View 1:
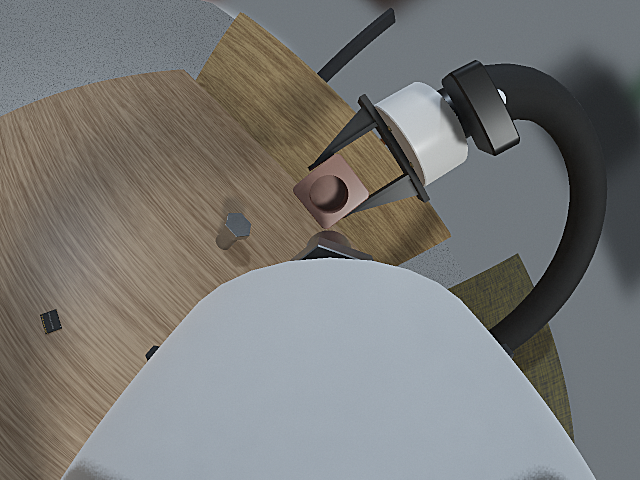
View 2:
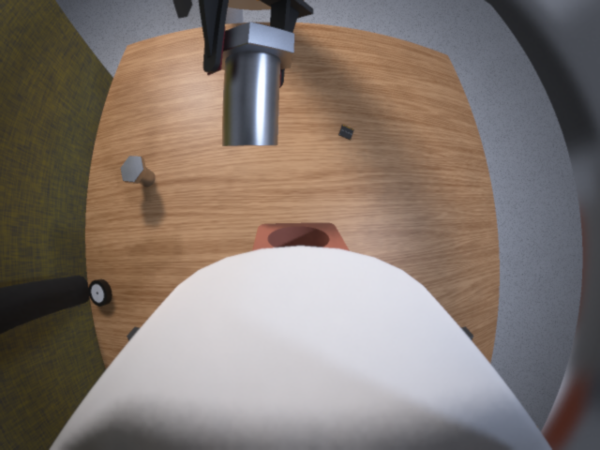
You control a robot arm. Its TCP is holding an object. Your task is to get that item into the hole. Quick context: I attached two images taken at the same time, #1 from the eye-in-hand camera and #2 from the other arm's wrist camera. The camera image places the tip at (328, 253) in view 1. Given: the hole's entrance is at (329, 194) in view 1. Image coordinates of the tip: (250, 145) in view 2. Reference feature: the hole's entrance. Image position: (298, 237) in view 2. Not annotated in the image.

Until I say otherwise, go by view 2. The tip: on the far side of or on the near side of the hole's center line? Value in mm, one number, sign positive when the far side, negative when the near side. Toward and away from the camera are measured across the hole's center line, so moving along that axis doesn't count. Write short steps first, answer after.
Tip at (250, 145), hole at (298, 237)
Gap along the axis ≈ 43.9 mm
Pushed straight in, it lands at (253, 222)
Its miss has a component of 17.1 px to the far side
Scale that way ≈ 0.71 px/mm
Offset = 17.1 / 0.71 = 24.1 mm
=> +24.1

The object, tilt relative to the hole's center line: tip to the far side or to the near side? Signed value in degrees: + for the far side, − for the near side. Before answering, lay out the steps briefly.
Tip at (250, 145)
50 mm back along its center line: (253, 58)
If it were straight, that would be at (250, 57)
The difference has a component of 1.4 px to the far side
At about 0.58 px/mm, that's 1.4 / 0.58 = 2.4 mm
Its tail end leans asin(2.4 / 50) = 3° that way, so its tip points to the near side
=> -3

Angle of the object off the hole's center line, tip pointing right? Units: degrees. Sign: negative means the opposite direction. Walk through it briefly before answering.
Tip at (250, 145)
50 mm back along its center line: (253, 58)
If it were straight, that would be at (250, 57)
The difference has a component of 2.3 px right
At about 1.85 px/mm, that's 2.3 / 1.85 = 1.2 mm
Its tail end leans asin(1.2 / 50) = 1° that way, so its tip points left
=> -1
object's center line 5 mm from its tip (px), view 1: (328, 255)
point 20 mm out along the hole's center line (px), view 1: (330, 196)
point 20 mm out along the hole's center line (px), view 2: (298, 198)
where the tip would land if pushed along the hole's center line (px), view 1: (325, 236)
